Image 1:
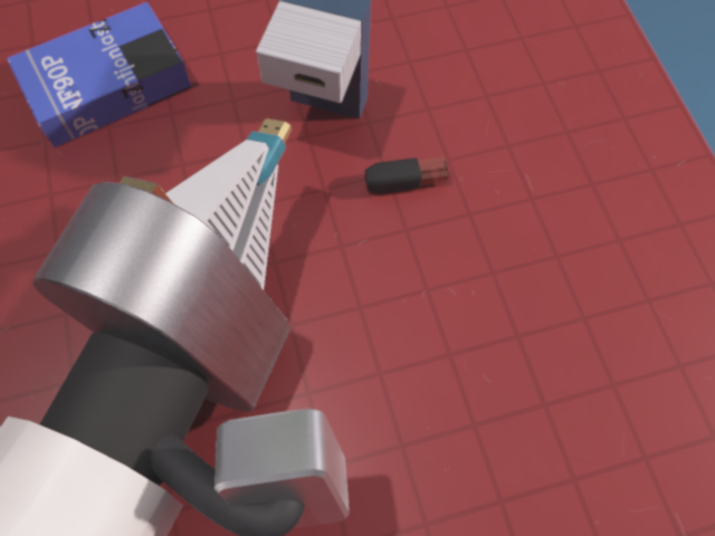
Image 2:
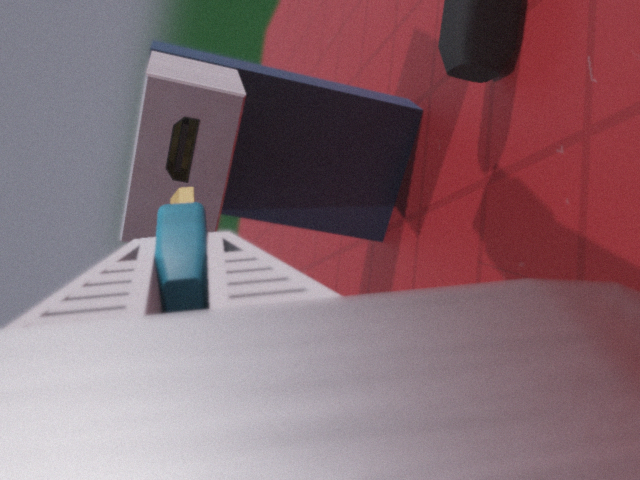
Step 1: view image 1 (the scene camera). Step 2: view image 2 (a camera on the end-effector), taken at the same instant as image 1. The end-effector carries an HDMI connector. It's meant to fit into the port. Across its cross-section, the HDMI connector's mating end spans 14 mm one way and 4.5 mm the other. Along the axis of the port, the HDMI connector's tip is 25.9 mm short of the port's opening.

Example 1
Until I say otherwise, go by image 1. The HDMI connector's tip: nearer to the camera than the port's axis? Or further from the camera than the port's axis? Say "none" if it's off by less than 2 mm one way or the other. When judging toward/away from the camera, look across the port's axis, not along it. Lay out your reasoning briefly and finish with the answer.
Image 1: leading end at (277, 123), port at (309, 79)
Image 2: leading end at (185, 220), port at (181, 149)
Let g be the gap along the axis, d the offset away from image 1's camera, and s the offset to the right in image 1
s ≈ -5.6 mm
In image 1 it looks 23.2 mm out along the axis: 0.81 g + 0.59 d + 0.01 s = 23.2
In image 2 it looks 0.9 mm across the axis (right is positive): 0.89 d + 0.45 s = 0.9
Solving: g = 25.9 mm, d = 3.8 mm
So: further
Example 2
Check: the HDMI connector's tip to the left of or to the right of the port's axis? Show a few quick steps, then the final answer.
Leading end at (277, 123), port at (309, 79)
Gap along the axis ≈ 25.9 mm
Pushed straight in, it lands at (296, 79)
Its miss has a component of 12.4 px to the left
Scale that way ≈ 2.21 px/mm
Offset = 12.4 / 2.21 = 5.6 mm
So: left
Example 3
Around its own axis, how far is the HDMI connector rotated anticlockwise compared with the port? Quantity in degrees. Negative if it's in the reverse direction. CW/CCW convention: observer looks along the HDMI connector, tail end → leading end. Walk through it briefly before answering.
Across its leading end, its midline runs from (264, 121) to (290, 125)
Matched to the port, that would run from (263, 118) to (291, 128)
So it's rolled about 16° anticlockwise
So: 16
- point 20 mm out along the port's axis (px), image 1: (295, 113)
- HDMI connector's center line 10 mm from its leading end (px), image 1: (267, 140)
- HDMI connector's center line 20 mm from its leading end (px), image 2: (185, 271)
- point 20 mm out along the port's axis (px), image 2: (181, 177)
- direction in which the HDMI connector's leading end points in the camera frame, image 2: [-0.16, -0.48, 0.86]
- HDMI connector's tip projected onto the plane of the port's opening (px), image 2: (185, 178)
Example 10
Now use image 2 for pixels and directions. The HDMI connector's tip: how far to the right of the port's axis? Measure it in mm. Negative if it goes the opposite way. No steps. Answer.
0.8
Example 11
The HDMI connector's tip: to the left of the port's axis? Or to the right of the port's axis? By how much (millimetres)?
right, 0.8 mm
